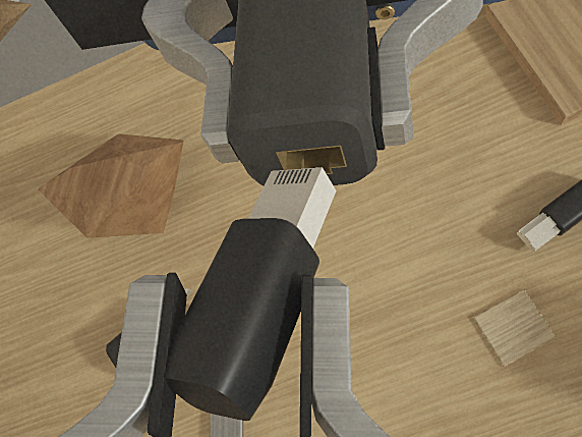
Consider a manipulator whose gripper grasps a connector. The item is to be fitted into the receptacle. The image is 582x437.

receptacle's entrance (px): [311, 159]
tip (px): [303, 179]
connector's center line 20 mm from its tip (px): [266, 264]
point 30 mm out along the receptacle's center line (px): [310, 304]
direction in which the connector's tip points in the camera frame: [0.34, -0.76, 0.55]
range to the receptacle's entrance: 12.1 cm
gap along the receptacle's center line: 5.2 mm
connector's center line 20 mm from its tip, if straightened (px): [302, 276]
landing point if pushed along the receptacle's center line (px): [304, 157]

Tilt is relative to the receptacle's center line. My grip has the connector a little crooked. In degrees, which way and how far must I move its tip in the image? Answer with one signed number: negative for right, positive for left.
19°

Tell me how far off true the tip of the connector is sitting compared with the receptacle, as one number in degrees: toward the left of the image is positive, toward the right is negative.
-19°

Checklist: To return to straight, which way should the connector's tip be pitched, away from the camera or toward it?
The tip should be pitched 8° toward the camera.

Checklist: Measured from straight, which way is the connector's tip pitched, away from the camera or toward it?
The tip is pitched 8° away from the camera.

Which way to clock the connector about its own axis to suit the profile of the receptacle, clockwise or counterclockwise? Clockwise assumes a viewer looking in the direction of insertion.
clockwise

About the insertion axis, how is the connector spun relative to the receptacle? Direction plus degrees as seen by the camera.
CCW 17°

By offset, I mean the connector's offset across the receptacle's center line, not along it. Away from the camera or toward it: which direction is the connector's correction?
Away from the camera.

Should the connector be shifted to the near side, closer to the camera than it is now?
No
